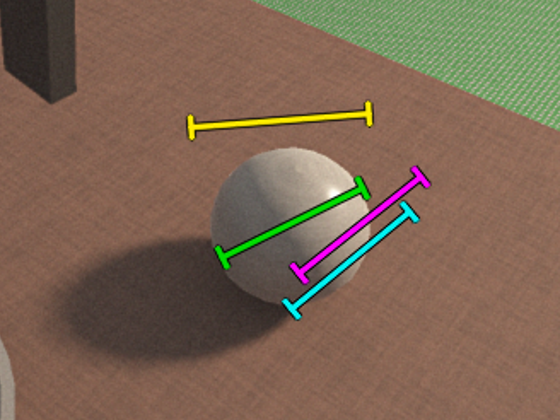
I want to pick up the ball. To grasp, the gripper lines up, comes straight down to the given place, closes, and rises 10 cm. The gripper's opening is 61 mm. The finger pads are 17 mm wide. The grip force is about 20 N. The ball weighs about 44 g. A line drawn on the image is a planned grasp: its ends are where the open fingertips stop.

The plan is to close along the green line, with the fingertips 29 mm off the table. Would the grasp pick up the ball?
Yes
